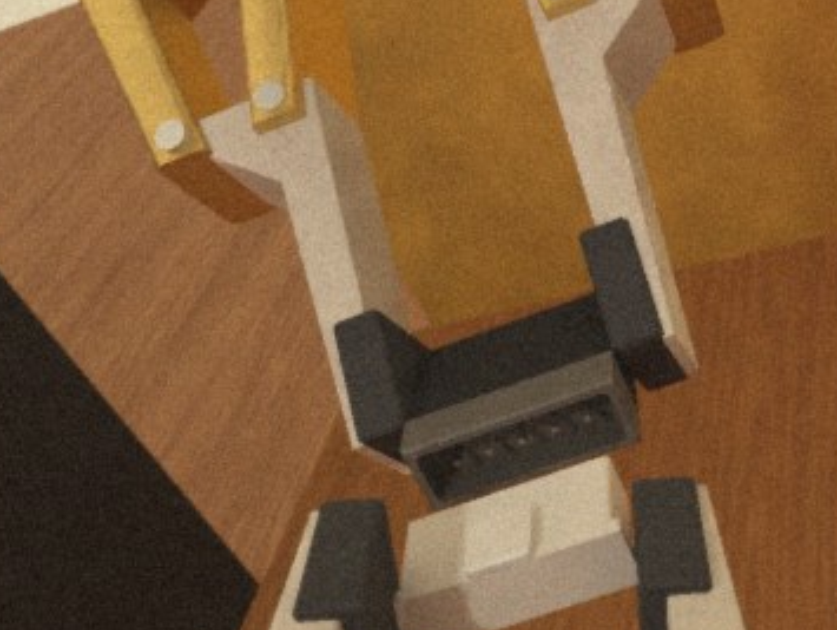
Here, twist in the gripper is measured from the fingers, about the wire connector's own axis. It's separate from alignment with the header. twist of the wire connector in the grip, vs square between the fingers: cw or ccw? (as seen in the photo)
ccw
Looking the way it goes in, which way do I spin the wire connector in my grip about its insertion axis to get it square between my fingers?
Clockwise
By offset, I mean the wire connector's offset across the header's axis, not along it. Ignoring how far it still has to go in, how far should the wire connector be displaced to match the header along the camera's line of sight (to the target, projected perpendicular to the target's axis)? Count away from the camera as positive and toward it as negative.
-1.7 mm
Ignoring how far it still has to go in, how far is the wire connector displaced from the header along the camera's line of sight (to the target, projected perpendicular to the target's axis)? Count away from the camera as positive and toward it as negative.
+1.7 mm
